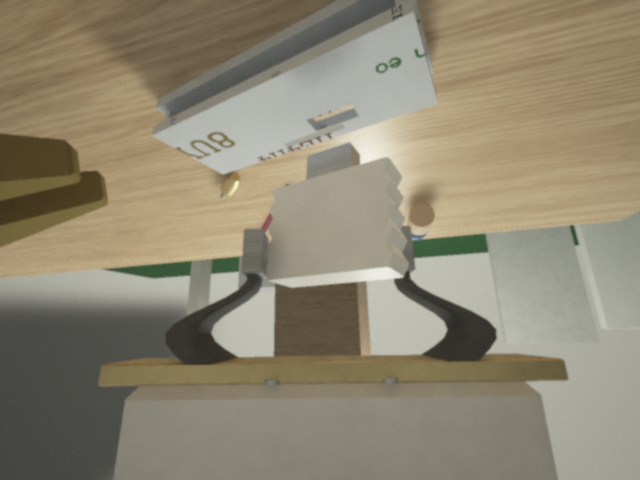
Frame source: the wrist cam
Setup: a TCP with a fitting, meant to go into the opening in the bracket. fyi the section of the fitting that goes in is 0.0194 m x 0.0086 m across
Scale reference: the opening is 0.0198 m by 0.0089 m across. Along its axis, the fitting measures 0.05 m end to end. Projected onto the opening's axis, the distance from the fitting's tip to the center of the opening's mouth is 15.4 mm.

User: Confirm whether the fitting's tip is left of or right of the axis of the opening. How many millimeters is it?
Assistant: left, 0.2 mm

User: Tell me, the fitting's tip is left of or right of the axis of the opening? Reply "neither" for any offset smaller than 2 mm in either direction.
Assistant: neither

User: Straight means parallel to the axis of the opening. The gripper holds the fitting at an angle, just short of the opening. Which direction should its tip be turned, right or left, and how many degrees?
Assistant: Left, 2 degrees

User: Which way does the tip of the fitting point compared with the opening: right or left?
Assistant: Right
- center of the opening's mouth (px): (332, 118)
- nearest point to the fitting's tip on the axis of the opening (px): (333, 151)

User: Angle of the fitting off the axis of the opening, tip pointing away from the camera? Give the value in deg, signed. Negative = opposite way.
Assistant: 3
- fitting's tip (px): (333, 154)
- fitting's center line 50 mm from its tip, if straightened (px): (338, 279)

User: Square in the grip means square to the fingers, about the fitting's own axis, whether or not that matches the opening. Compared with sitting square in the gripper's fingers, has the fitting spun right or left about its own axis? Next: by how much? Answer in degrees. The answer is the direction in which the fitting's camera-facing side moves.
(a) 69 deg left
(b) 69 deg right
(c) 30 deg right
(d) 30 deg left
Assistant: d
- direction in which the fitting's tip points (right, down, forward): [0.02, -0.94, 0.33]
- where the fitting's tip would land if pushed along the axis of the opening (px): (332, 120)
